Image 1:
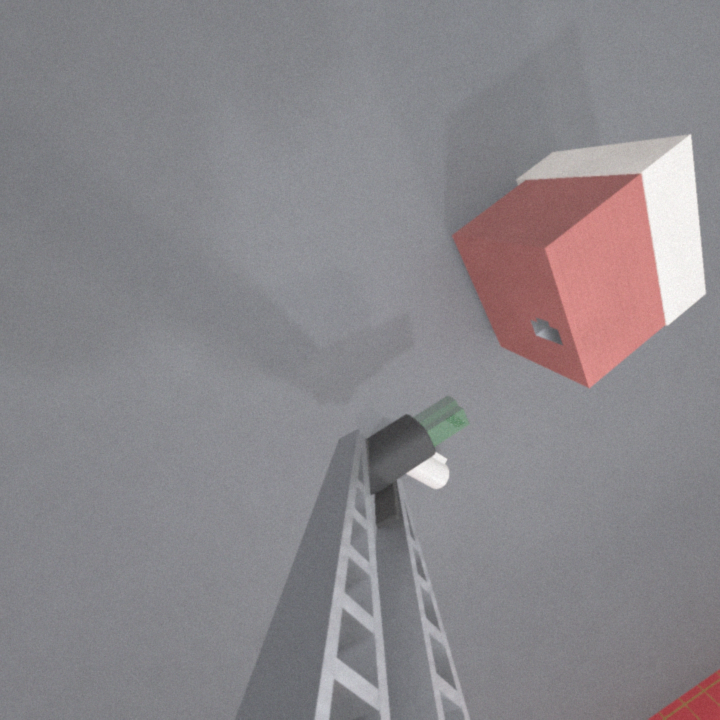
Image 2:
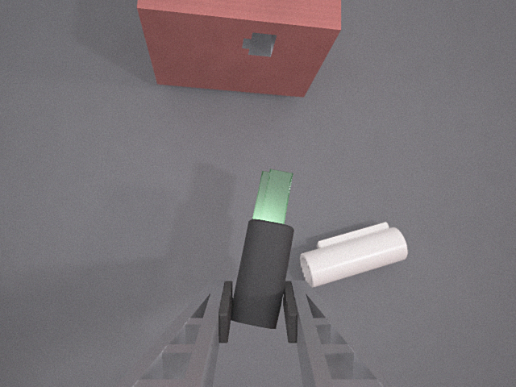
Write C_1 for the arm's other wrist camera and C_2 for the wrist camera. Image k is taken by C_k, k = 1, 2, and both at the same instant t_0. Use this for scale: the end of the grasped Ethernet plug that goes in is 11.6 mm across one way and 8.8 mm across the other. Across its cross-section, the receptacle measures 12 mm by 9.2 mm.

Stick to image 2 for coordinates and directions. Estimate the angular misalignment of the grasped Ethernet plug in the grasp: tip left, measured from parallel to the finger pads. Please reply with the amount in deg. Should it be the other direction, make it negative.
-11
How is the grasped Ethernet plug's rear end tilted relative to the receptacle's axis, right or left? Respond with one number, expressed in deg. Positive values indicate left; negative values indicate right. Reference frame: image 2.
9
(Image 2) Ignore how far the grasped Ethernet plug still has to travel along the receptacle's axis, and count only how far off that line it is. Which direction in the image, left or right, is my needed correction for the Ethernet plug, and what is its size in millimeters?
Left, 6.8 mm
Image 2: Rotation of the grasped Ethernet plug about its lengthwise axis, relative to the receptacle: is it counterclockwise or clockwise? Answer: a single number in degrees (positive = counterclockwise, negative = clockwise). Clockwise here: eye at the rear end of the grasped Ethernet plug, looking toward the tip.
7
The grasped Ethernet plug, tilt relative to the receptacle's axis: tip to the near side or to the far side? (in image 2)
far side
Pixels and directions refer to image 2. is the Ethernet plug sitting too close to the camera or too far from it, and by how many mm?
too far from the camera, 7.0 mm
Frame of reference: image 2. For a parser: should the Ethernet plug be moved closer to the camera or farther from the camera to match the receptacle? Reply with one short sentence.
It should be moved closer to the camera.
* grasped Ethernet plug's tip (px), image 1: (457, 410)
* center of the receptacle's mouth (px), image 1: (546, 332)
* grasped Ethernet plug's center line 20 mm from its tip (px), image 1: (409, 440)
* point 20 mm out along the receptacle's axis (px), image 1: (500, 369)
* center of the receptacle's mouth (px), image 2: (261, 45)
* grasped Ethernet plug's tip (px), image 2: (280, 176)
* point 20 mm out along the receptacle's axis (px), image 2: (259, 108)
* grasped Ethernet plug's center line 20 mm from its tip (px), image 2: (268, 243)
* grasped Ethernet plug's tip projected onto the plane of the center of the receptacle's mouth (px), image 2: (284, 58)
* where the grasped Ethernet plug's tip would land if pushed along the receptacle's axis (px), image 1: (539, 344)
